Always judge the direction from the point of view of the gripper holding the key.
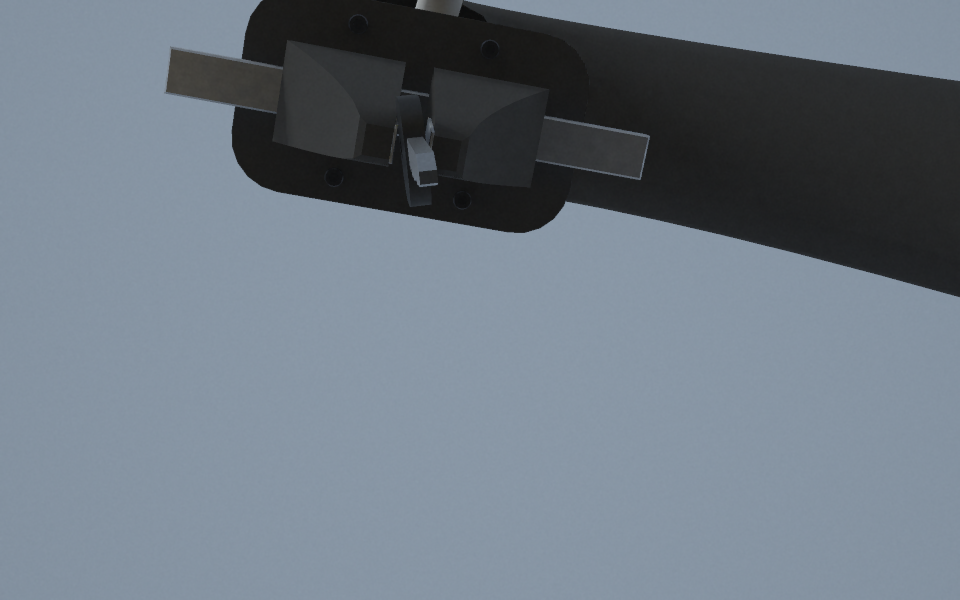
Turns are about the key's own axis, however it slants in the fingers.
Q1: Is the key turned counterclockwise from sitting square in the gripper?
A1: no
